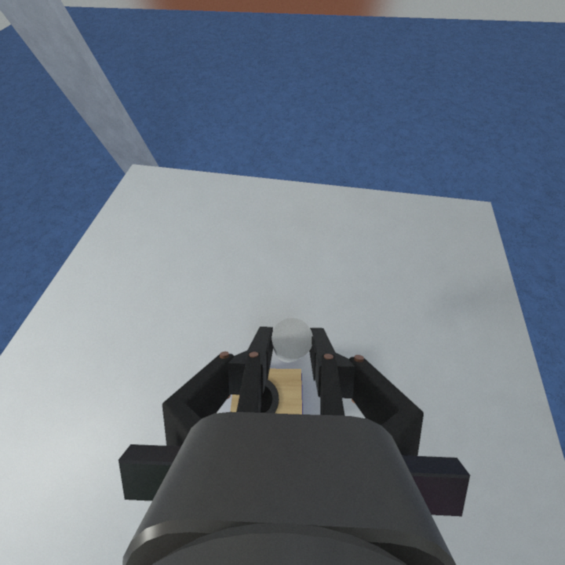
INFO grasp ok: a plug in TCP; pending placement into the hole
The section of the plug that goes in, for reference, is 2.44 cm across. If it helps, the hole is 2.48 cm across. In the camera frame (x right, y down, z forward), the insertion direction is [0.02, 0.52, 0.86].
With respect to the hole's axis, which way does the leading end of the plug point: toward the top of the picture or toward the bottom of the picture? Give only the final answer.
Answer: up
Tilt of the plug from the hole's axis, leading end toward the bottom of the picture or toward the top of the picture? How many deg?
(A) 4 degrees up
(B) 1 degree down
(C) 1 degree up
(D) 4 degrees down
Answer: A
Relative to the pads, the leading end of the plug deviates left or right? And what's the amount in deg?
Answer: left, 5 degrees
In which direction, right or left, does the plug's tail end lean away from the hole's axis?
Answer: right
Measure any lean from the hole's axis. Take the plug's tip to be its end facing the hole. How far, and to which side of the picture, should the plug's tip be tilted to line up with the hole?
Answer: 5° to the right
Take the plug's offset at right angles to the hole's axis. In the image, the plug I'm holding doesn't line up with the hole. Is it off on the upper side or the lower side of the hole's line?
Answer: upper
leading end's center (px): (287,348)
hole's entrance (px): (259,399)
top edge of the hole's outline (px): (259,384)
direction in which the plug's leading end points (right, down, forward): [-0.07, 0.45, 0.89]
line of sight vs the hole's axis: 8 degrees
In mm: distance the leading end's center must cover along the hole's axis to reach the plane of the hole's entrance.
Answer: Unclear from nearly end-on: roughly 43 to 67 mm. A side view would help.
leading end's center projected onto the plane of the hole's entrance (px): (288,363)
